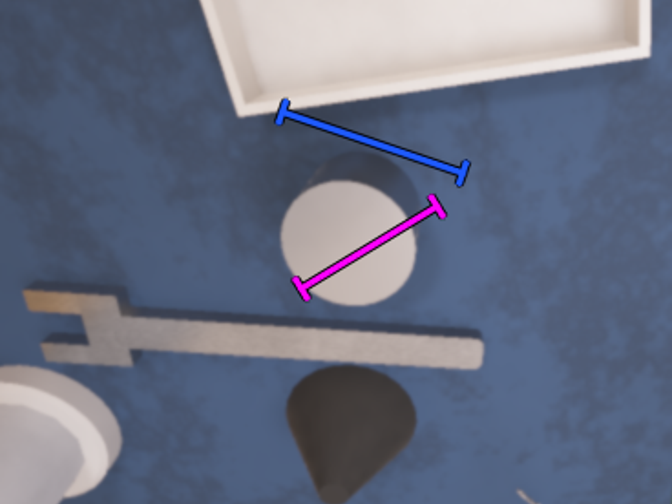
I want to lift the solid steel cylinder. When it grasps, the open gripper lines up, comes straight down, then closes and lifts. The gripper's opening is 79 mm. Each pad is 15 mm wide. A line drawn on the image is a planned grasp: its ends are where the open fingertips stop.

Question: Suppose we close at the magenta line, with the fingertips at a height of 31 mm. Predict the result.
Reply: It's held firmly, and lifts cleanly.
